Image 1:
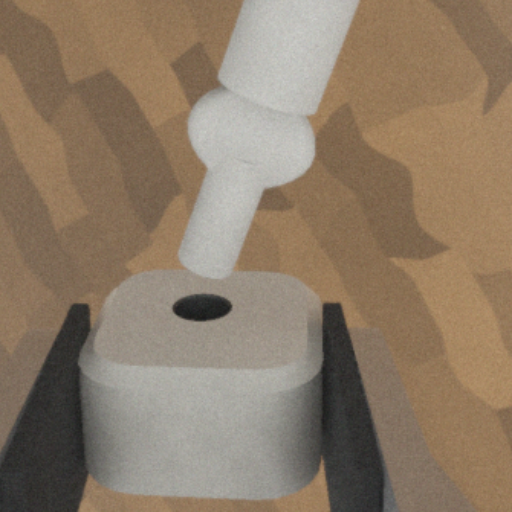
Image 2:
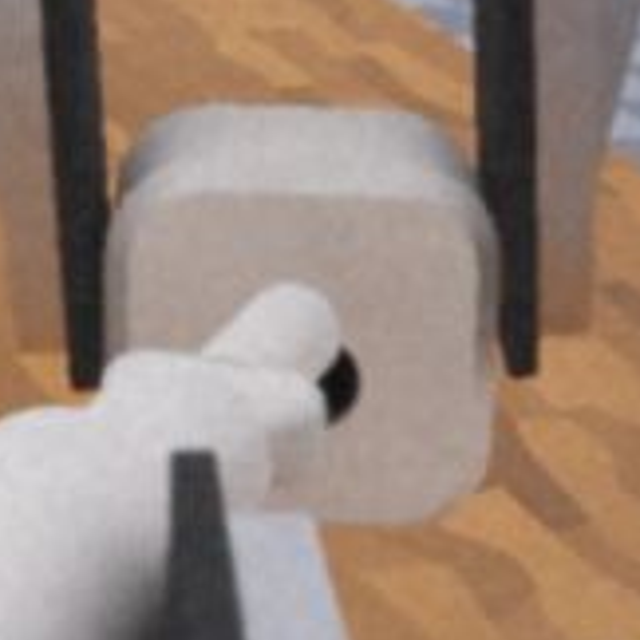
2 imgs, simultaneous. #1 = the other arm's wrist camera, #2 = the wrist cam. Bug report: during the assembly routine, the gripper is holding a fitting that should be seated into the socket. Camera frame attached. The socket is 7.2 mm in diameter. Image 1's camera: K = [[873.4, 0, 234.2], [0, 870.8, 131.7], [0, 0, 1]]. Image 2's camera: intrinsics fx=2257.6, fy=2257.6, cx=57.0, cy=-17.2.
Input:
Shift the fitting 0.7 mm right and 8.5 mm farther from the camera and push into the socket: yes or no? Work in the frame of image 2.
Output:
No. Swing the fitting's tail end 20° right and 3° farther from the camera, pivoting on its tip. Then make that move, and push it straight in.
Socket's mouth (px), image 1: (202, 307)
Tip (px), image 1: (204, 263)
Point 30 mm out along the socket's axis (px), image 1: (196, 84)
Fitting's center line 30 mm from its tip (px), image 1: (291, 28)
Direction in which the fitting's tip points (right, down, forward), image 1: [-0.32, 0.90, 0.29]
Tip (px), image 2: (295, 328)
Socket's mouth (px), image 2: (309, 382)
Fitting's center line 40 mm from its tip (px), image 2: (66, 572)
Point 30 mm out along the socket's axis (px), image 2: (323, 574)
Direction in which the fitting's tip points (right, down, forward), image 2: [0.41, -0.20, 0.89]
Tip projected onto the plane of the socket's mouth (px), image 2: (292, 277)
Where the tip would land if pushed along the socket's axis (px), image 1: (206, 339)
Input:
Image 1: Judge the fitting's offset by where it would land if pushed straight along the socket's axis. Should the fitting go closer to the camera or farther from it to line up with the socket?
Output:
Farther
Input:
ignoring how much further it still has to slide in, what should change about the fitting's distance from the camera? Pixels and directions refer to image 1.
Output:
make it farther
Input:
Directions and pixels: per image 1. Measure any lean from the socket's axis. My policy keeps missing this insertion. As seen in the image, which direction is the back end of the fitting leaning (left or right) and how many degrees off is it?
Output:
Right, 19 degrees
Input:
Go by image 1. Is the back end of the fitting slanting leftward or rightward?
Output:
It slants rightward.
